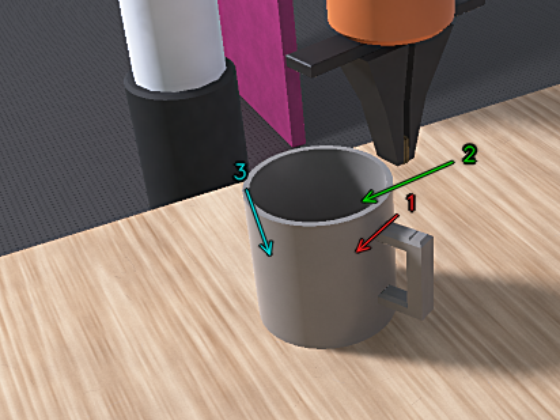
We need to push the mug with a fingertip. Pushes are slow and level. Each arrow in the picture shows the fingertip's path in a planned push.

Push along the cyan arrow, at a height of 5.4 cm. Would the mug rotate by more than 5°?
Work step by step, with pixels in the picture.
The push goes from [246, 189] to [269, 254].
In the picture, it goes mostly down.
The center of mass is at [332, 258]. Projected to the push's height, it's at [330, 229].
The push's line passes left of the center of mass.
Pushing down, left of the center of mass, turns it counterclockwise.
Answer: Yes.
